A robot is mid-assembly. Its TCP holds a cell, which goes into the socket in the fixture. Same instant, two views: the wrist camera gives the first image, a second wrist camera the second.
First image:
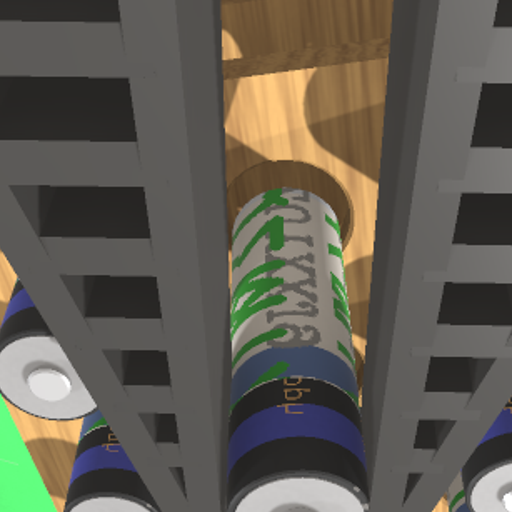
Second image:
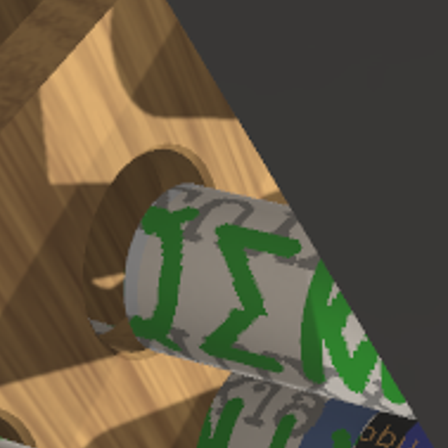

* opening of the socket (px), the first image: (286, 221)
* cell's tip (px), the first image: (286, 234)
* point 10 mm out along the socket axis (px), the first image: (285, 265)
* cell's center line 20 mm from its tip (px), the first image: (290, 328)
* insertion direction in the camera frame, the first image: [0.01, -0.74, 0.67]
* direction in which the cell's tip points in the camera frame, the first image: [-0.02, -0.74, 0.67]
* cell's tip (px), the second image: (173, 267)
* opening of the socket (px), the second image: (156, 253)
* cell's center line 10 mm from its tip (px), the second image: (279, 293)
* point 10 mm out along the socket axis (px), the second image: (261, 282)
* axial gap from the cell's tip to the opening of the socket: 1.2 mm
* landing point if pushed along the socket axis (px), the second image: (160, 264)
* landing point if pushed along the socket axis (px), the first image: (286, 229)
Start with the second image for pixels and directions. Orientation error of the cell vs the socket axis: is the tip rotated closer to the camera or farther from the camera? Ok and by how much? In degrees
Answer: 1° closer
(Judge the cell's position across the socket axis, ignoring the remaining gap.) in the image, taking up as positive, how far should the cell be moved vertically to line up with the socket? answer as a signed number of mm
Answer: +0.8 mm
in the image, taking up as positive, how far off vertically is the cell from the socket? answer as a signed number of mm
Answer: -0.8 mm
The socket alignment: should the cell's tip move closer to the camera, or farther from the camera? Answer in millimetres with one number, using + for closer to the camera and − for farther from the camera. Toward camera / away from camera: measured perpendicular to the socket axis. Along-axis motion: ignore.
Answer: 0.9
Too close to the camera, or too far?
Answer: Too far.
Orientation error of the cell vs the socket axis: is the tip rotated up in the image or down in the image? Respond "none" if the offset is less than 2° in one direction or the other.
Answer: none
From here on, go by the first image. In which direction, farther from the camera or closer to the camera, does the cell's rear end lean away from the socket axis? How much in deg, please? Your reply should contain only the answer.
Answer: 0°
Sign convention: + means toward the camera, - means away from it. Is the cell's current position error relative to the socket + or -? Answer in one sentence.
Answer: The error is -.
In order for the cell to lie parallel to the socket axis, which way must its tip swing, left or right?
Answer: right
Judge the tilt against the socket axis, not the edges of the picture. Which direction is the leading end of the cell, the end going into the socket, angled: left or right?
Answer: left
